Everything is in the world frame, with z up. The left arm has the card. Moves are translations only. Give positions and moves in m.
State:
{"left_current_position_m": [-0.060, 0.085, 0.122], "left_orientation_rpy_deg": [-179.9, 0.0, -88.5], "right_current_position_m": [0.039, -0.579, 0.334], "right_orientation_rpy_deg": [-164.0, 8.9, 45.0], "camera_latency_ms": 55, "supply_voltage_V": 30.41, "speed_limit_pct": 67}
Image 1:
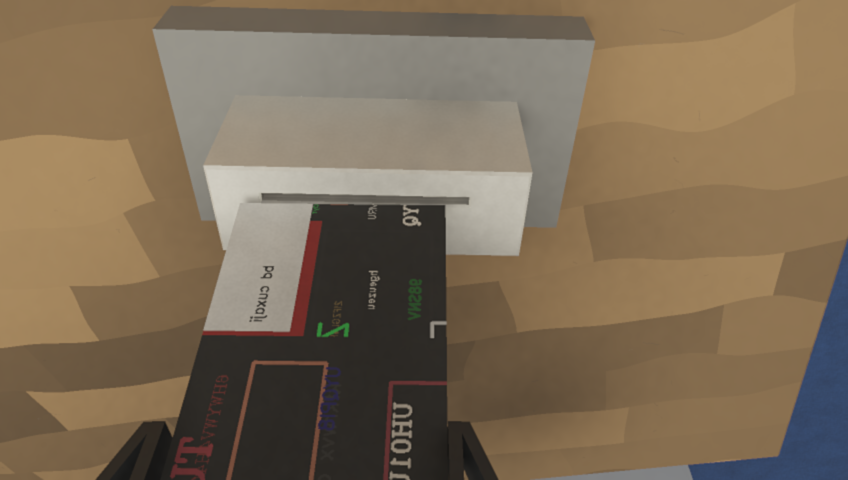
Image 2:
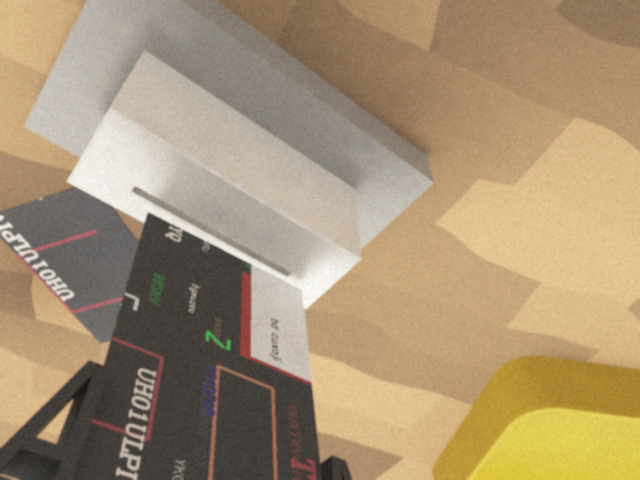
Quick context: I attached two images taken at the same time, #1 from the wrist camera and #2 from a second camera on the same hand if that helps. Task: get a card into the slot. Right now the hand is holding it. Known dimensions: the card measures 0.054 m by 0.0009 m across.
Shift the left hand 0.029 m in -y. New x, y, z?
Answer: [-0.060, 0.056, 0.122]
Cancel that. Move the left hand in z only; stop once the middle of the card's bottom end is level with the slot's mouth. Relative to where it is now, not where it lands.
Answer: [0.000, 0.000, -0.003]
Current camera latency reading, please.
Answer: 55 ms
